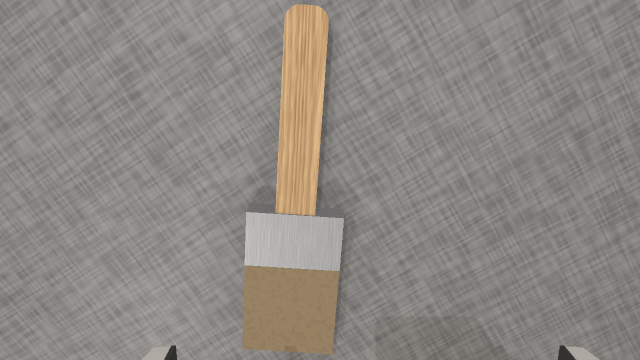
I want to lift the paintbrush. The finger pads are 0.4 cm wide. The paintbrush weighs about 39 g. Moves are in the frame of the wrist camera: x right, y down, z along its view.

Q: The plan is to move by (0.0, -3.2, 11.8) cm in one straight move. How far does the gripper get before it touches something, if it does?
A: All the way

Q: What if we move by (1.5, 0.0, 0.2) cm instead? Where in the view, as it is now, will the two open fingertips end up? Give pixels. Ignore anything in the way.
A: (249, 349) and (622, 349)
